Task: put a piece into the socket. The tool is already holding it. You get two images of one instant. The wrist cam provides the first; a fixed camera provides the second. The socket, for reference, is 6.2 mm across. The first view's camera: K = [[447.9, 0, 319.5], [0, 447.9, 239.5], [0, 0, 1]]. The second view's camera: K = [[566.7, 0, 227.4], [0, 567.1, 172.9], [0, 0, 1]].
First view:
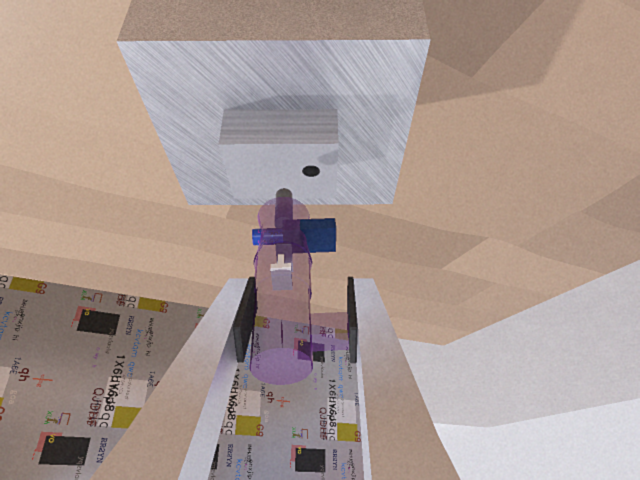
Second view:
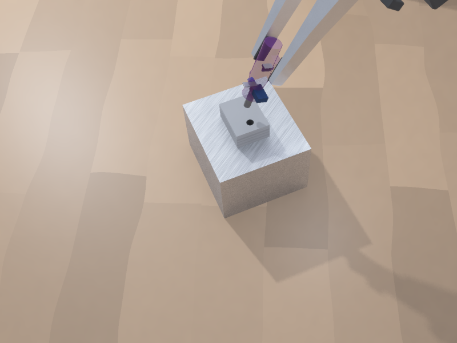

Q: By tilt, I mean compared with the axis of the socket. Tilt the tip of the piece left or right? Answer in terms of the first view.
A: Right
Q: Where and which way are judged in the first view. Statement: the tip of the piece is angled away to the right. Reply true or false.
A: false
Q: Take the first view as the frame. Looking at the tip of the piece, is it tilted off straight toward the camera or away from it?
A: Away
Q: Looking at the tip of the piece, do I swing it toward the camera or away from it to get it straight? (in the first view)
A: Toward
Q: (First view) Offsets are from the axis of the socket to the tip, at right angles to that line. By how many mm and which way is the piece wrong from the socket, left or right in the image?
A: 9.0 mm left
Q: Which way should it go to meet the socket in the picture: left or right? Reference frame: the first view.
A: Right
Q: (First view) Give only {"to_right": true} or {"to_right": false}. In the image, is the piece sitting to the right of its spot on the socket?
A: {"to_right": false}
